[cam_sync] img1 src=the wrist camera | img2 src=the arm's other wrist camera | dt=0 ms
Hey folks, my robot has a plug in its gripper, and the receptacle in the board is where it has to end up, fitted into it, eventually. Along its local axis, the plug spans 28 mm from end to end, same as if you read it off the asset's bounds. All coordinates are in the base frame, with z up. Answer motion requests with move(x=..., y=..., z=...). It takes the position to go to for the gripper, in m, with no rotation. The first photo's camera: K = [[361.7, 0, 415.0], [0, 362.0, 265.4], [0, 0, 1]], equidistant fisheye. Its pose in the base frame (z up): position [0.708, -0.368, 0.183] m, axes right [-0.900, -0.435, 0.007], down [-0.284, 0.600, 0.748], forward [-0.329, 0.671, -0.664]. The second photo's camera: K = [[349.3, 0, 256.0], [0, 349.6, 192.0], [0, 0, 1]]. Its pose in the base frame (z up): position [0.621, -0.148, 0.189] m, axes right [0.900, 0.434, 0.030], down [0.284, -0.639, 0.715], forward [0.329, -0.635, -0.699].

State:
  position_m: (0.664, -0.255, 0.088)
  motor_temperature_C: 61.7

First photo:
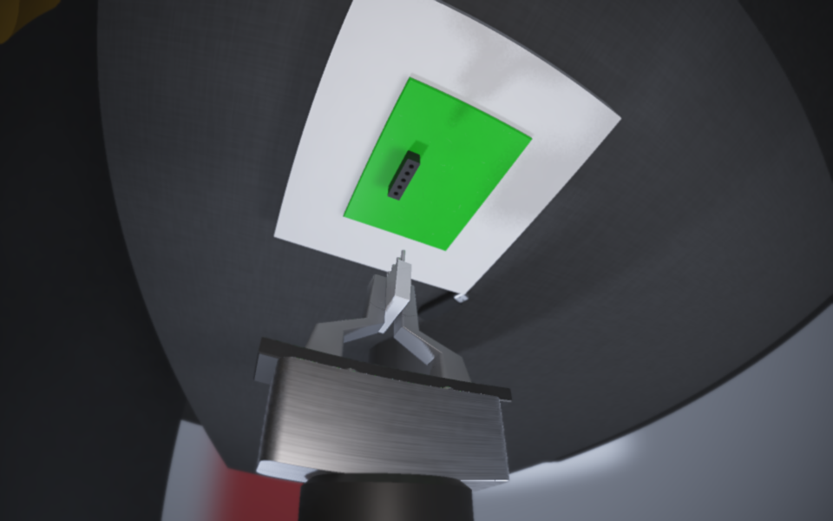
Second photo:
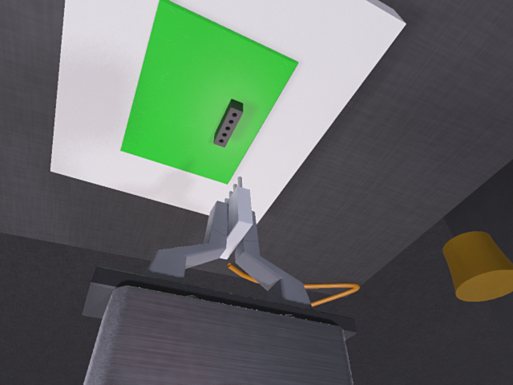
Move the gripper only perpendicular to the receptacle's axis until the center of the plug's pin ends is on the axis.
move(x=0.663, y=-0.261, z=0.088)
